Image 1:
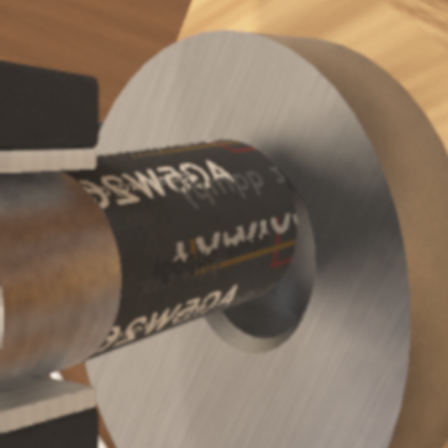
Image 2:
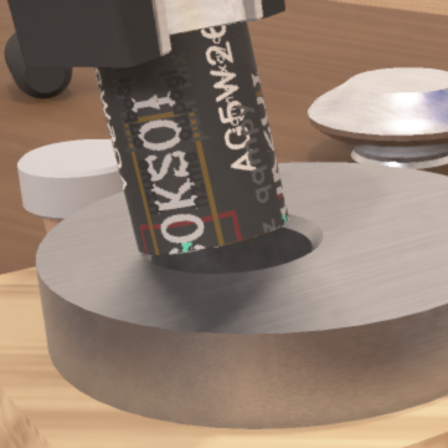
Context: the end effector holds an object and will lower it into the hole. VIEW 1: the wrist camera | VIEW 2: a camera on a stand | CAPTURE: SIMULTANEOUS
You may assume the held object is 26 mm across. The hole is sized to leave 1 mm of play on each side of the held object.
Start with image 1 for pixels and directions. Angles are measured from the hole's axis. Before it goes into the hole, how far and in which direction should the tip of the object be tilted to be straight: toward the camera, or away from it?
11° toward the camera
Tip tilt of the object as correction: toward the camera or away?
As correction, the tip should be tilted 11° toward the camera.
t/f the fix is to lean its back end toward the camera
false
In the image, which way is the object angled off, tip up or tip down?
Tip up
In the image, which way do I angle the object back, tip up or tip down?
Tip down
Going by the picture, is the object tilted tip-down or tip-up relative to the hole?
tip-up
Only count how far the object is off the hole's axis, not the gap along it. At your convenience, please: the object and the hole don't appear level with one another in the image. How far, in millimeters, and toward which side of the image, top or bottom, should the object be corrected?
Toward the bottom, 5.8 mm
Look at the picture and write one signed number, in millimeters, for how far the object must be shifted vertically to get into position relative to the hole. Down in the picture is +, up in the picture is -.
+5.8 mm
